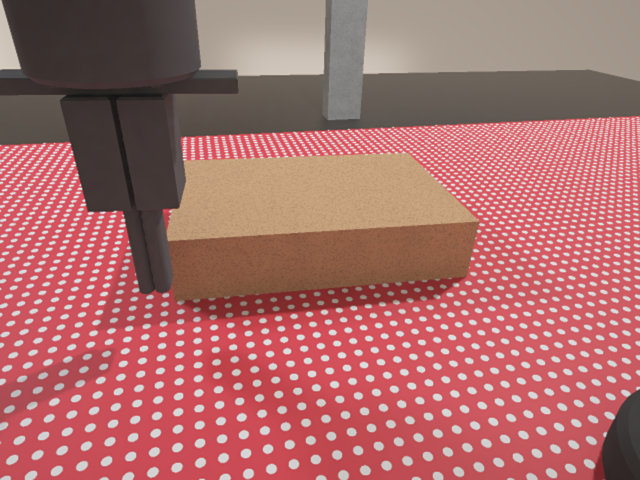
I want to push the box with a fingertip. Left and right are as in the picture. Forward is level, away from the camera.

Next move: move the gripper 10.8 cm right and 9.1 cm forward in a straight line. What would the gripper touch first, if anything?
The box
